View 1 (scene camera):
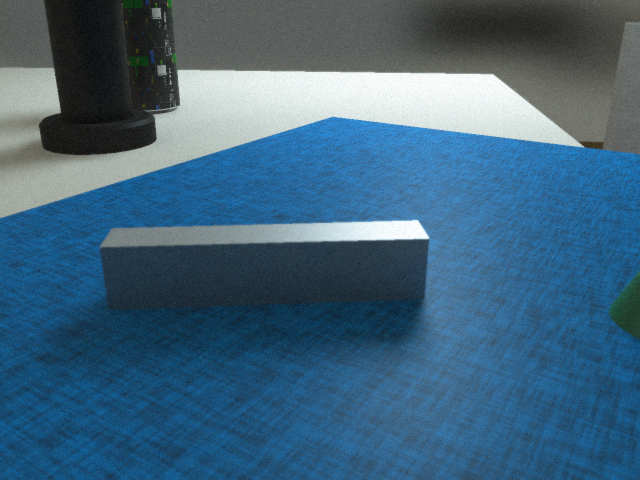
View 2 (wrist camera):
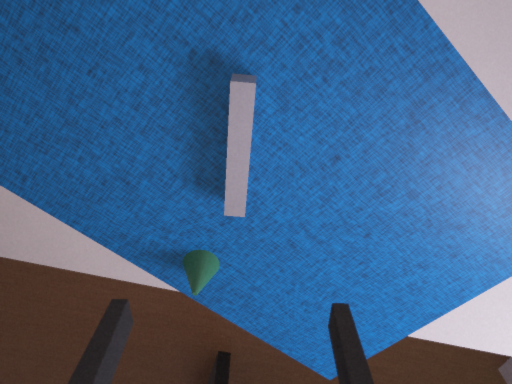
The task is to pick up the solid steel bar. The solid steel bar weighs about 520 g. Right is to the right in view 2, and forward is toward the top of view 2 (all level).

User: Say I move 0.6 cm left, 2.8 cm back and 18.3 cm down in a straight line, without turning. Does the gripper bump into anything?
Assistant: No
